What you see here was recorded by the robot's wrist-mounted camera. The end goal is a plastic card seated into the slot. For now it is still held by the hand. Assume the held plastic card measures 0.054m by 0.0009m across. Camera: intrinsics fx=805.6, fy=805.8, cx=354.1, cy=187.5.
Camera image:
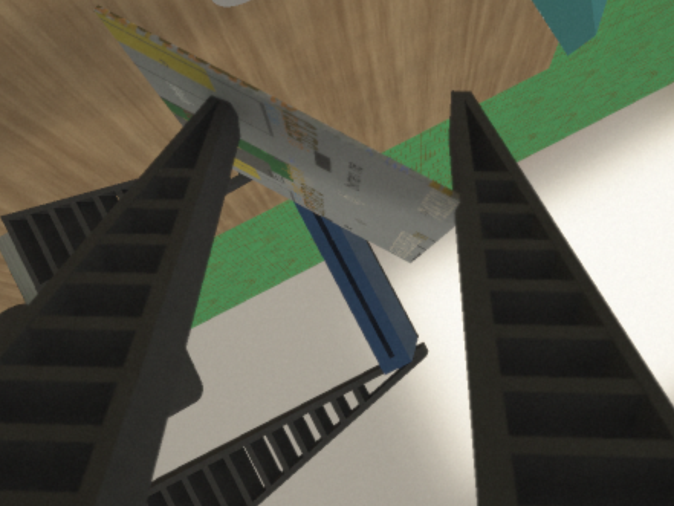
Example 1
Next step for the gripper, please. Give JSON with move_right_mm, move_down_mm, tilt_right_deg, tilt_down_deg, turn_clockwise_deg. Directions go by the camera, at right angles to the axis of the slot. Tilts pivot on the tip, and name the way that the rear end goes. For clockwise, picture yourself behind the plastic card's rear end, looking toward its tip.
{"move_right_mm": 5.9, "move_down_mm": 11.7, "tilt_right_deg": -8, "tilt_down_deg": 8, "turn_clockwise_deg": 34}
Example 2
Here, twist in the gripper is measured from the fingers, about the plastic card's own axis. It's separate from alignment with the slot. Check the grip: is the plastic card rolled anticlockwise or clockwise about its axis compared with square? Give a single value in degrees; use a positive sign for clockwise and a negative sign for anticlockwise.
27
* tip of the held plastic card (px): [307, 206]
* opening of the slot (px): [338, 255]
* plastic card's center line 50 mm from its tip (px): [296, 163]
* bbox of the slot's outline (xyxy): [285, 158, 392, 355]
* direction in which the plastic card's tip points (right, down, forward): [-0.02, 0.17, 0.99]
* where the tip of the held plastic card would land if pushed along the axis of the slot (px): [314, 206]
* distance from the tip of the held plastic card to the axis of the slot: 13.1 mm
